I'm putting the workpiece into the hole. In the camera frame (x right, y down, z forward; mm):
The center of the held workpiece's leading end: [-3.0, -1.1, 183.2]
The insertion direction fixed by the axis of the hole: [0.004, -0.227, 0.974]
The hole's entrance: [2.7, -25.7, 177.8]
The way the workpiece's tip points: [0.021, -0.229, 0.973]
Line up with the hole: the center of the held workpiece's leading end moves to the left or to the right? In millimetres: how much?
right, 5.7 mm
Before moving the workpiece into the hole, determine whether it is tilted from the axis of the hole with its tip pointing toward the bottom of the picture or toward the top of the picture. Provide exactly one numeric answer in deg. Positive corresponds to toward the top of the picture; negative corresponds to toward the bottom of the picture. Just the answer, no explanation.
0
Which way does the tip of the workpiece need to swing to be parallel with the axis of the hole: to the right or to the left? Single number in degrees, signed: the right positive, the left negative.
-1
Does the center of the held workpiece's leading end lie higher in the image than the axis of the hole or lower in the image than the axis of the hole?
lower
